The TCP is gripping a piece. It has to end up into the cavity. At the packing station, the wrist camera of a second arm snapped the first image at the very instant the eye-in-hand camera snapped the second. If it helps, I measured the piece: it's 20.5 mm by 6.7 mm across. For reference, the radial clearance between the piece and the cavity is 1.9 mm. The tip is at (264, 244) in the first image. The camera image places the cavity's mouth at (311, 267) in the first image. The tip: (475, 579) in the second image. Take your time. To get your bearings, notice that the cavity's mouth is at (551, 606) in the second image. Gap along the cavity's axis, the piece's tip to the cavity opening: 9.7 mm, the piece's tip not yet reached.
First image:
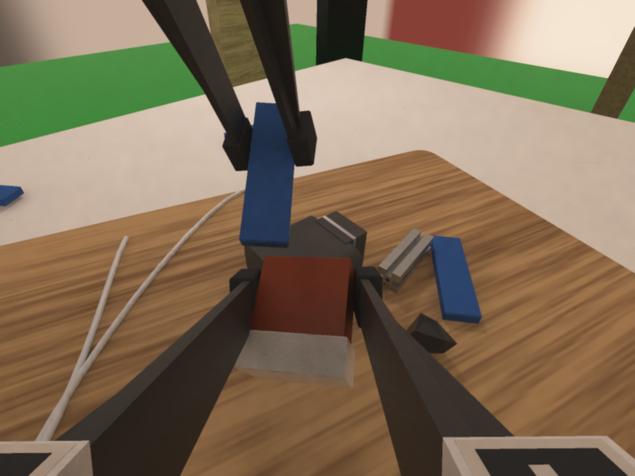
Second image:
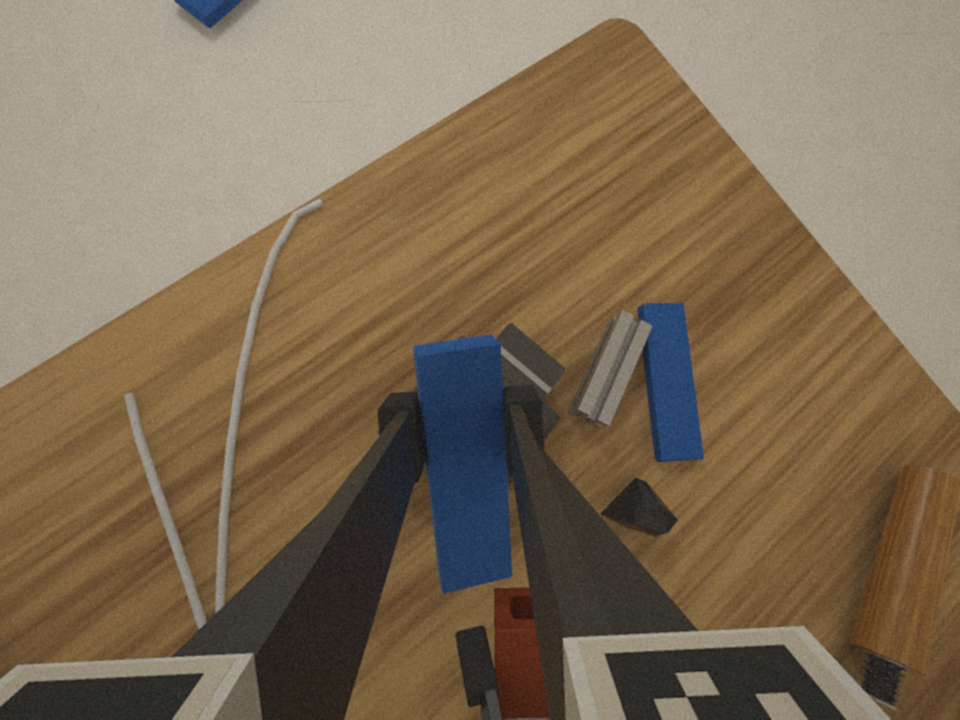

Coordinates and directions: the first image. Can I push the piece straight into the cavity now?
Not yet. Swing the piece's tail end 6° right and 8° away from the camera, pivoting on its tip. Turn it 15° clockwise, as seen from its tail end. Move the piece 20.9 mm right and 7.2 mm toward the camera. Then slide it straight in.

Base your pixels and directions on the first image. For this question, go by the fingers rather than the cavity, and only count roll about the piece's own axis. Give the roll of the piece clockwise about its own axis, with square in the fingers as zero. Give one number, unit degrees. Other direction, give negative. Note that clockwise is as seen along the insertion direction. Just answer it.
-14
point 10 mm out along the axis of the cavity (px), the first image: (315, 245)
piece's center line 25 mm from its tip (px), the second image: (469, 507)
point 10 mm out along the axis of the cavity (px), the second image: (551, 576)
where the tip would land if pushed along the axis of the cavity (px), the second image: (476, 608)
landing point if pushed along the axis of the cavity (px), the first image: (259, 265)
